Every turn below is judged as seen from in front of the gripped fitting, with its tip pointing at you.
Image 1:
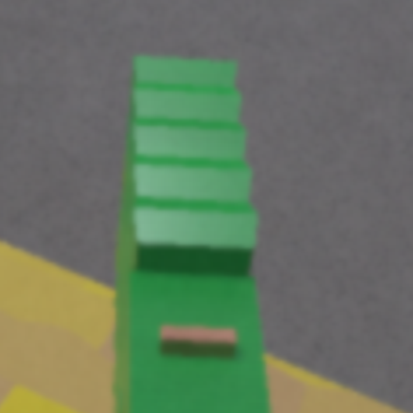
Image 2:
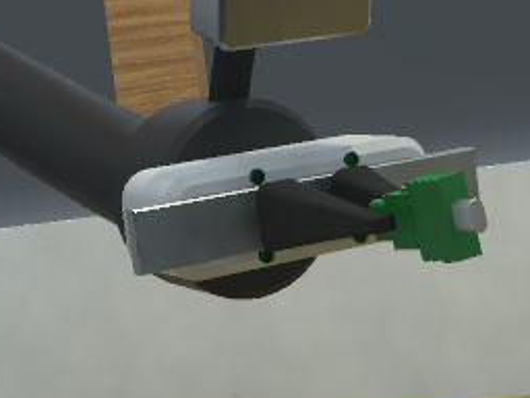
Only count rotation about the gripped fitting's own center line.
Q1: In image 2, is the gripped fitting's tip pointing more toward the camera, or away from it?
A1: Toward
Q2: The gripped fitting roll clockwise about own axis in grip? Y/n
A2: No
